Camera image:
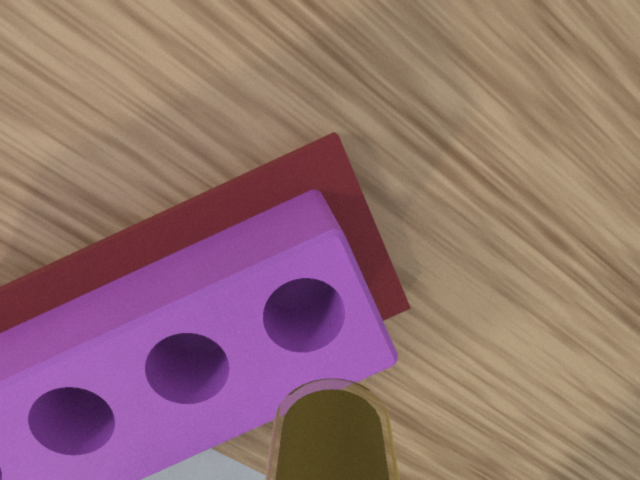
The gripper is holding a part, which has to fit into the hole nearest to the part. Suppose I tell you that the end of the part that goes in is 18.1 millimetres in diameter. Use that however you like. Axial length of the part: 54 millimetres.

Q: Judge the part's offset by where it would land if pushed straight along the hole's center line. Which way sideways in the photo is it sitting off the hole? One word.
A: right
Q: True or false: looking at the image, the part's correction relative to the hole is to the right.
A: False
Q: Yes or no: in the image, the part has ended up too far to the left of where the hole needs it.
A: No
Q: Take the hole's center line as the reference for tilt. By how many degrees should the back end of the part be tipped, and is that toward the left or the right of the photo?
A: 8°, toward the right.
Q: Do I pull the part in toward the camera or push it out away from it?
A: Push it out away from the camera, 3.3 mm.
